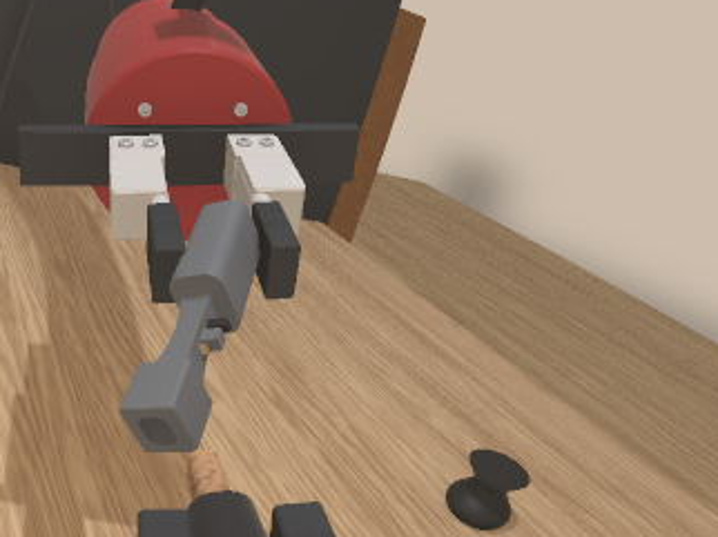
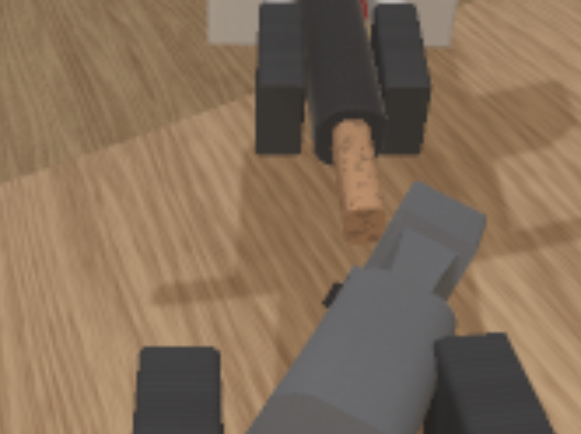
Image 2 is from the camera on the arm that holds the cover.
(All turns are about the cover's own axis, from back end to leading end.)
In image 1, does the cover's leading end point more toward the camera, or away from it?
Toward

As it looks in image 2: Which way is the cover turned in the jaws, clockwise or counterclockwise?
Clockwise
